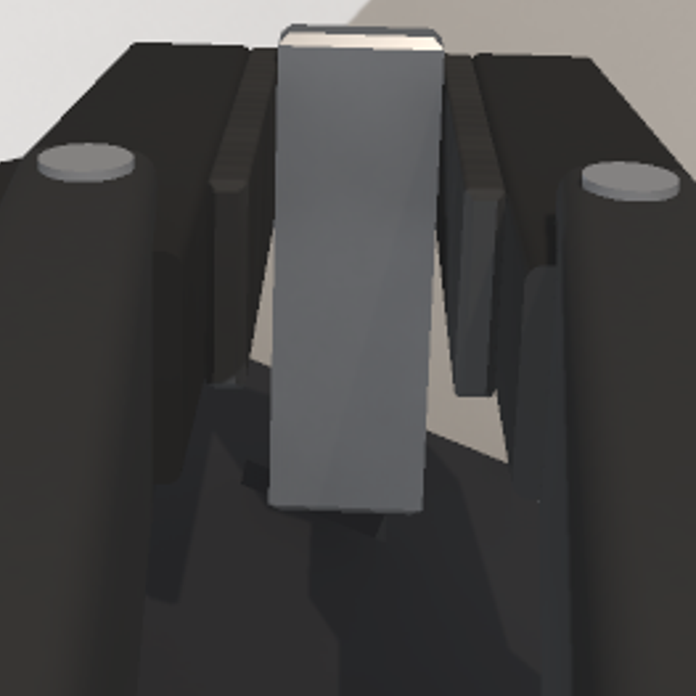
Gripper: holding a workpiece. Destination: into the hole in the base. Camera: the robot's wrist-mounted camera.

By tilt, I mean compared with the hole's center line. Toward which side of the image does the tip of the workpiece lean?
Right
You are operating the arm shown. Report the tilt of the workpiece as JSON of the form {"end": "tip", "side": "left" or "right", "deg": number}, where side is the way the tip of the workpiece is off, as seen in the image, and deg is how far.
{"end": "tip", "side": "right", "deg": 20}
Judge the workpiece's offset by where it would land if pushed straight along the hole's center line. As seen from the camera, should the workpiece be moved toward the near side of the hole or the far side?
far
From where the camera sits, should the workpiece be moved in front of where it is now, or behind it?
behind
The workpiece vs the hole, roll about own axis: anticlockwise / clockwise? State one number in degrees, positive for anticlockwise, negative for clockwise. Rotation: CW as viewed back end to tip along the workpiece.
2
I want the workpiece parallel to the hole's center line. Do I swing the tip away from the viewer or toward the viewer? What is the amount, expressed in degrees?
toward, 8 degrees
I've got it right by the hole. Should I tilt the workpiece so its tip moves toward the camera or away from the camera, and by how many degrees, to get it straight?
Tip toward the camera, 8°
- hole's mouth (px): (314, 500)
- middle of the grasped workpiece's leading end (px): (345, 502)
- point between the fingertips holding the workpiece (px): (358, 129)
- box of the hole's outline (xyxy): [240, 459, 385, 542]
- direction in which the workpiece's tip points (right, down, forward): [-0.03, 0.96, 0.26]
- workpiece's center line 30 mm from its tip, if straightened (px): (503, 146)
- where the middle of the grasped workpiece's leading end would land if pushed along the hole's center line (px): (335, 524)
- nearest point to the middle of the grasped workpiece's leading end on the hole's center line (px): (324, 477)
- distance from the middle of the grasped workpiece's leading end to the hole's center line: 3 mm
